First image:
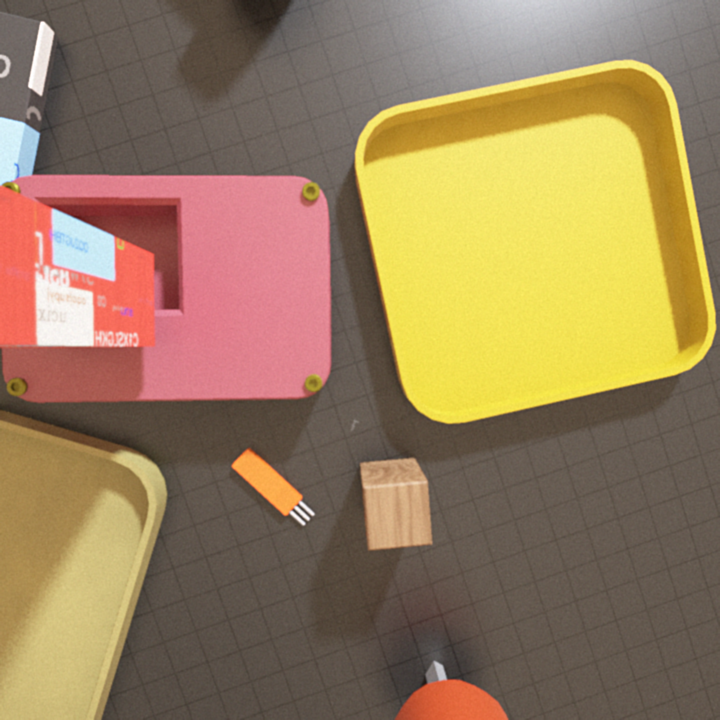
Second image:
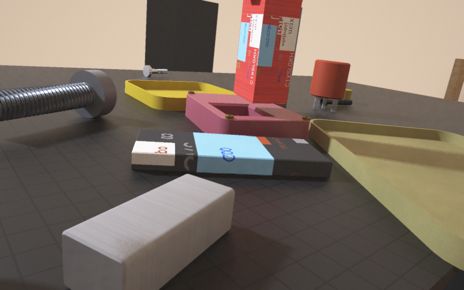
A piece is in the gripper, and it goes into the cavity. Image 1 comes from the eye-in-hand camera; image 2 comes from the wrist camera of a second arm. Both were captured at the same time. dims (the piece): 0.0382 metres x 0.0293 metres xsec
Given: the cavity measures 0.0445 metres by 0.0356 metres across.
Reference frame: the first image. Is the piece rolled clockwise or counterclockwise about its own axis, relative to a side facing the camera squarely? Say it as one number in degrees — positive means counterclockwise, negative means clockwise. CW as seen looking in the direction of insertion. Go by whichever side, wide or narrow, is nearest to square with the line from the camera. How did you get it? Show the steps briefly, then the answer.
Across its tip, its midline runs from (93, 254) to (95, 346)
Square to the camera, that would run from (102, 255) to (86, 346)
So it's rolled about 11° counterclockwise
So: 11
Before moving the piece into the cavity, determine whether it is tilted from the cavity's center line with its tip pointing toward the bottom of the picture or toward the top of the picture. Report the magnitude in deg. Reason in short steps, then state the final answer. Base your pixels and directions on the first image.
Tip at (94, 301)
30 mm back along its center line: (38, 290)
If it were straight, that would be at (43, 293)
The difference has a component of 1.5 px toward the top of the picture
At about 3.77 px/mm, that's 1.5 / 3.77 = 0.4 mm
Its tail end leans asin(0.4 / 30) = 1° that way, so its tip points toward the bottom of the picture
So: down, 1 degree
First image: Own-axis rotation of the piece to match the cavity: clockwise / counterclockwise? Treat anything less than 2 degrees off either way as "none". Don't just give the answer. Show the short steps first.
Across its tip, its midline runs from (93, 254) to (95, 346)
Matched to the cavity, that would run from (93, 254) to (95, 346)
So it's rolled about 0°
So: none
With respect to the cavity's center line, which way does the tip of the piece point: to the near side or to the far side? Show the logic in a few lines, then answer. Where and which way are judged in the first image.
Tip at (94, 301)
30 mm back along its center line: (38, 290)
If it were straight, that would be at (43, 293)
The difference has a component of 5.0 px to the far side
At about 3.89 px/mm, that's 5.0 / 3.89 = 1.3 mm
Its tail end leans asin(1.3 / 30) = 2° that way, so its tip points to the near side
So: near side
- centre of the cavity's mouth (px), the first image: (109, 256)
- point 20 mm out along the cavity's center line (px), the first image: (80, 247)
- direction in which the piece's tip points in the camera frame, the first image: [0.00, -0.02, 1.00]
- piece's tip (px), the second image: (258, 98)
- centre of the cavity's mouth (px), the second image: (239, 109)
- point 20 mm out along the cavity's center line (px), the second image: (242, 84)
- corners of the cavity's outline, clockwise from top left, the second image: (210, 102), (248, 104), (272, 116), (229, 115)
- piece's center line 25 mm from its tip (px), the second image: (262, 67)
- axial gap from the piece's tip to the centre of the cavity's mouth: 9.8 mm
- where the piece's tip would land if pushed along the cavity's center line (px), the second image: (257, 110)
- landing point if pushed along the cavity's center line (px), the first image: (107, 302)
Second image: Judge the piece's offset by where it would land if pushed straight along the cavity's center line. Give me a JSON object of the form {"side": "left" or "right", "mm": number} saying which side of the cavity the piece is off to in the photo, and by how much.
{"side": "right", "mm": 14.2}
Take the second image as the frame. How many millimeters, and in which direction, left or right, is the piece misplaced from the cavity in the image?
14.2 mm, right
